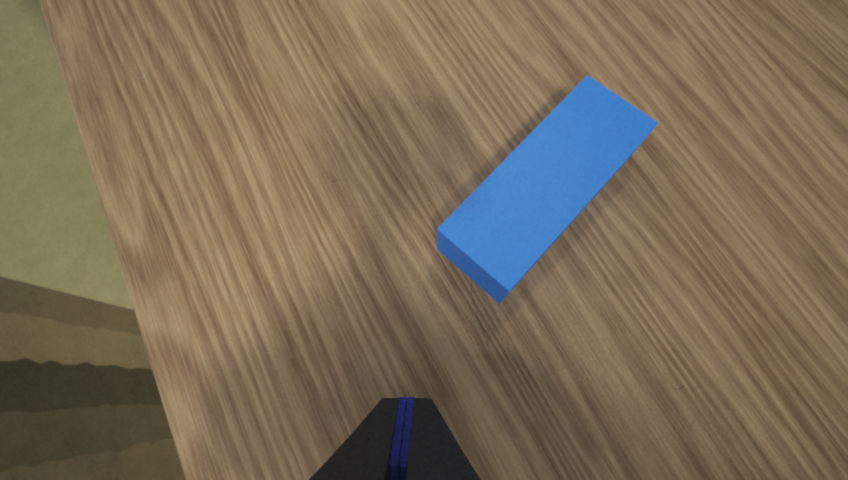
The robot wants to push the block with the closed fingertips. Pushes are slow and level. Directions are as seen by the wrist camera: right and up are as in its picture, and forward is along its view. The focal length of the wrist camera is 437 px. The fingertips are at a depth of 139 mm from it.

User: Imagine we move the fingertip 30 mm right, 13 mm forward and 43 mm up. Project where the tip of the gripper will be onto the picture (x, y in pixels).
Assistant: [493, 272]

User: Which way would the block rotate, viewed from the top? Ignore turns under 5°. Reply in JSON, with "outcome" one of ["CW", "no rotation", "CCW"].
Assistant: {"outcome": "no rotation"}

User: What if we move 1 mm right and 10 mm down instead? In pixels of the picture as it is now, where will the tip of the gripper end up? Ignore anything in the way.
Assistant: [410, 443]
